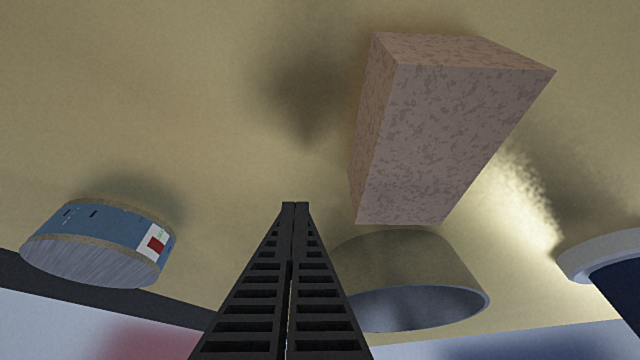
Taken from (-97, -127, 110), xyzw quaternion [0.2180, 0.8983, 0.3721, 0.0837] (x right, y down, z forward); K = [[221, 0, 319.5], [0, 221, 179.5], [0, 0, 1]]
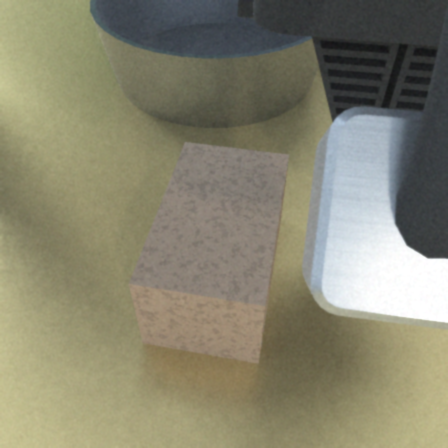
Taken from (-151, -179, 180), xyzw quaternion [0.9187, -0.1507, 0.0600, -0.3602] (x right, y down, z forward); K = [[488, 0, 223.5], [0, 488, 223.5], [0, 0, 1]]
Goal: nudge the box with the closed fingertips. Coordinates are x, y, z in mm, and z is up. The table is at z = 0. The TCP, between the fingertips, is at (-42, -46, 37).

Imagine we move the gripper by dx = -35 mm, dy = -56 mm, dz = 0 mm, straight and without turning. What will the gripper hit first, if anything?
Nothing
